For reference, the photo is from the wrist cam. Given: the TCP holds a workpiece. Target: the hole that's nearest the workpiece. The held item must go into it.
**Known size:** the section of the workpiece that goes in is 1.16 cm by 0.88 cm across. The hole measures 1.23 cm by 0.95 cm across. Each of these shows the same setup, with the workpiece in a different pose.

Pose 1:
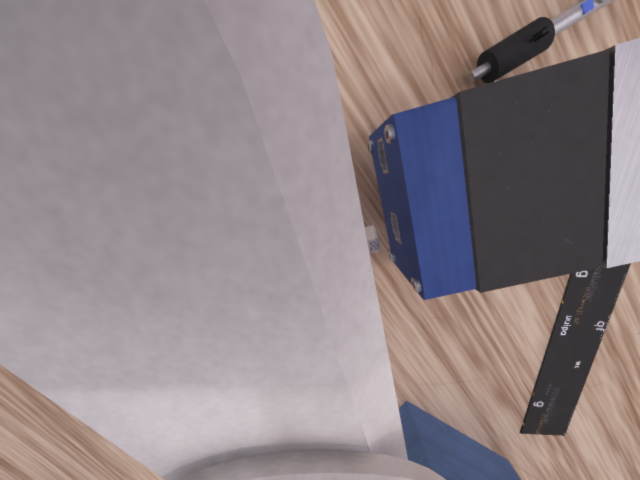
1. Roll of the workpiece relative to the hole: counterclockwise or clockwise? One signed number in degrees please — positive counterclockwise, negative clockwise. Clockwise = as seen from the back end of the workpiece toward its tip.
-40

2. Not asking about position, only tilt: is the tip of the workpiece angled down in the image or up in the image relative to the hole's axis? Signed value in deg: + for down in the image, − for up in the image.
0

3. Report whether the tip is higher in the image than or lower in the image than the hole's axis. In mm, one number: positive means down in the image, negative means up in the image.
2.8
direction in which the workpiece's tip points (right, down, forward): [0.97, -0.24, -0.09]

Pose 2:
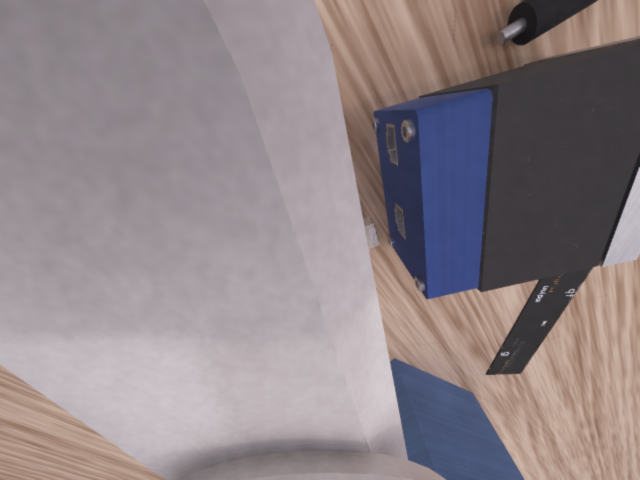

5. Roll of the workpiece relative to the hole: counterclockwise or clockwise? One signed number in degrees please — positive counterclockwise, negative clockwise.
-4

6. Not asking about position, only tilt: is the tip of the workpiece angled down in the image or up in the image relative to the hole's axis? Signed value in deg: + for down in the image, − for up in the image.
-7

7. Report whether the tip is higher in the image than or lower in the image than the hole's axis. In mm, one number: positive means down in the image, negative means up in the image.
1.4
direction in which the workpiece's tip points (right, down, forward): [0.93, -0.35, -0.10]
